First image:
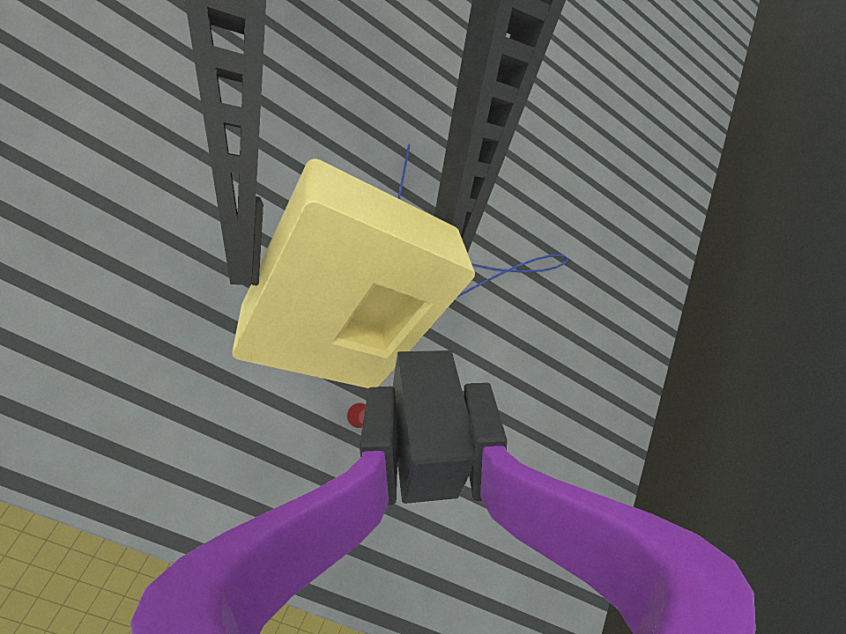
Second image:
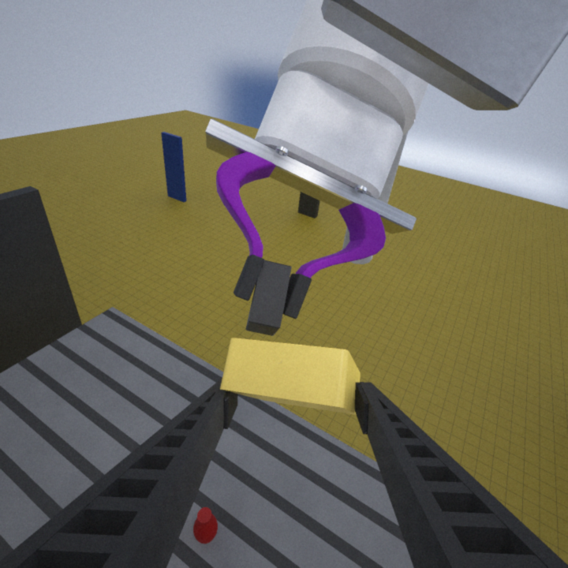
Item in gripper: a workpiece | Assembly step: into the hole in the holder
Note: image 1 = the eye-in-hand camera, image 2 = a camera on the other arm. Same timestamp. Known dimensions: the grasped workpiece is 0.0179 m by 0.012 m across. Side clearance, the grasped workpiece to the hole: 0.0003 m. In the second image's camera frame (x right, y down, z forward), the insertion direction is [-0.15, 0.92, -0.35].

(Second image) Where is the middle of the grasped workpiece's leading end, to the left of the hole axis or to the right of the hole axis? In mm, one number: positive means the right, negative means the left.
-9.3

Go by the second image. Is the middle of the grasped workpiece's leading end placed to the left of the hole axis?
Yes

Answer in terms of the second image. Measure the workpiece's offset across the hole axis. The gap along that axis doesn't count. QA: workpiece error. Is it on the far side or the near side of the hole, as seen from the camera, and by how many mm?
Far side, 6.7 mm

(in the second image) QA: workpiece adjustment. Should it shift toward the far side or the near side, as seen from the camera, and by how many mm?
Near side, 6.7 mm

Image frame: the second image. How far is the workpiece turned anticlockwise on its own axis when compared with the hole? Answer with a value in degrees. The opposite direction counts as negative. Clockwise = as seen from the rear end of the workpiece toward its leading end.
25

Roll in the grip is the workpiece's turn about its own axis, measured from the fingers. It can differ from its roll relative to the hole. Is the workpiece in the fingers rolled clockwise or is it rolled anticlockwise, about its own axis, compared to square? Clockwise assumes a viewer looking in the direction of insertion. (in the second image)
Clockwise

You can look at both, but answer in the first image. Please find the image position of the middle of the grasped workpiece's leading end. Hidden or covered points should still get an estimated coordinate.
x=419, y=374

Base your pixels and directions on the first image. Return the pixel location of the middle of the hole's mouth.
x=381, y=324

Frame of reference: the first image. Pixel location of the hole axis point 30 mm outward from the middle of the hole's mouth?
x=396, y=444

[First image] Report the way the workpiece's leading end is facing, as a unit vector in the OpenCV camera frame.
[-0.15, -0.70, 0.70]

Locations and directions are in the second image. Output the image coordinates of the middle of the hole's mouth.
x=282, y=354

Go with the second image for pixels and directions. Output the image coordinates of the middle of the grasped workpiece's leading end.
x=261, y=329

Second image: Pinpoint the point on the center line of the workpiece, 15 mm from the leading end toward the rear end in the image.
x=269, y=294

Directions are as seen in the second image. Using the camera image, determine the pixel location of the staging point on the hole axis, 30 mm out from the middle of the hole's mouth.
x=294, y=279

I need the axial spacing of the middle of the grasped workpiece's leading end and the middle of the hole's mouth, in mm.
9.2

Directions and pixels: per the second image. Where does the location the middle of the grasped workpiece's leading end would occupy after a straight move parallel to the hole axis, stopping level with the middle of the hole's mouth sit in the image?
x=257, y=353

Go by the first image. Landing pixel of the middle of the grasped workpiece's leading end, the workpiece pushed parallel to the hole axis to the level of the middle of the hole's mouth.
x=413, y=344

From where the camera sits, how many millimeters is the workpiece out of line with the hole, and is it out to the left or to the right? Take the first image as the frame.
6.9 mm, to the right

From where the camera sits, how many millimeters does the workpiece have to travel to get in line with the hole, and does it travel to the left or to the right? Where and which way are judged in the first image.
6.9 mm, to the left

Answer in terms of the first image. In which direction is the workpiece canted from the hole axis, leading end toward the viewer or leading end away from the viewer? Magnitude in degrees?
1 degree away
